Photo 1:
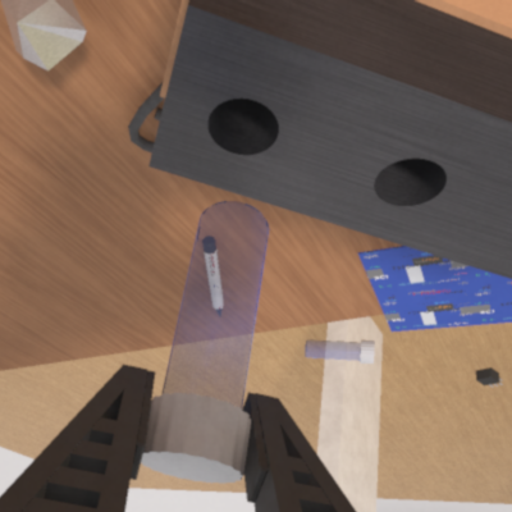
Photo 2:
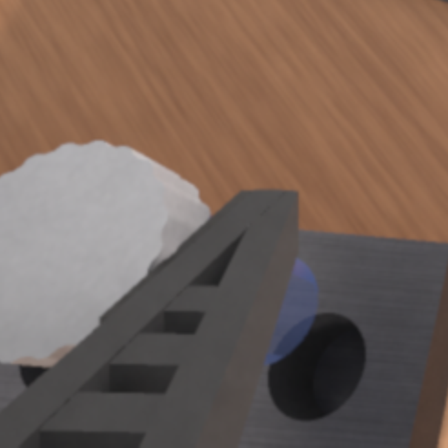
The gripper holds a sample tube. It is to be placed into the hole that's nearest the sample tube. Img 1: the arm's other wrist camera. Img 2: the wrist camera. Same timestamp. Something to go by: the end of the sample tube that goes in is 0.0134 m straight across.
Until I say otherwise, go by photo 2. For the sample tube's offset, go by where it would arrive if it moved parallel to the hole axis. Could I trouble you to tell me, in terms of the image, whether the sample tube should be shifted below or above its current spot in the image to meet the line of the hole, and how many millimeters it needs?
Below, 4.6 mm

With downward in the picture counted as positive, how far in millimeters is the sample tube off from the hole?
-4.6 mm

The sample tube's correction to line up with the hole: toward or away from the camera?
Toward
